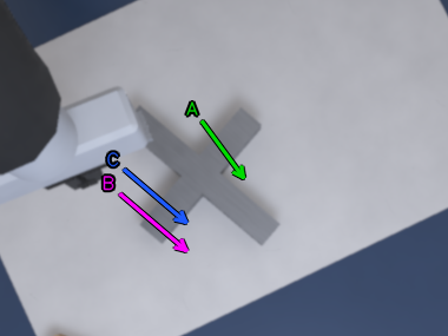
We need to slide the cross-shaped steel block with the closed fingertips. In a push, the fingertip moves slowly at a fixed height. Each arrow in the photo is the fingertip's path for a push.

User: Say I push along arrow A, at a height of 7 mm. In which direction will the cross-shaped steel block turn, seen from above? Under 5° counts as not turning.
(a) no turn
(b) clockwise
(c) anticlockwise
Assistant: b
